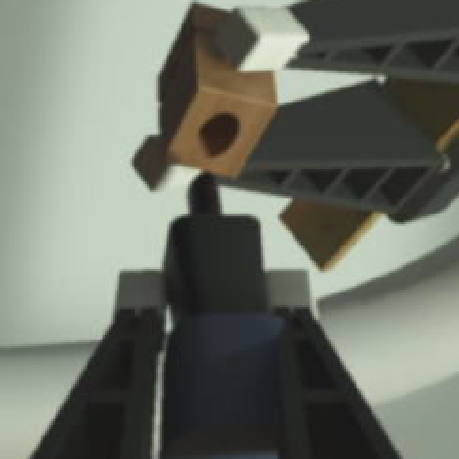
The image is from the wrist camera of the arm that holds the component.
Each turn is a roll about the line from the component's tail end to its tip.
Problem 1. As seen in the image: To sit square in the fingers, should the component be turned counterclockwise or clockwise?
Counterclockwise
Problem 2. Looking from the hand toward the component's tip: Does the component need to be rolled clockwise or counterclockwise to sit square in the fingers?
Counterclockwise
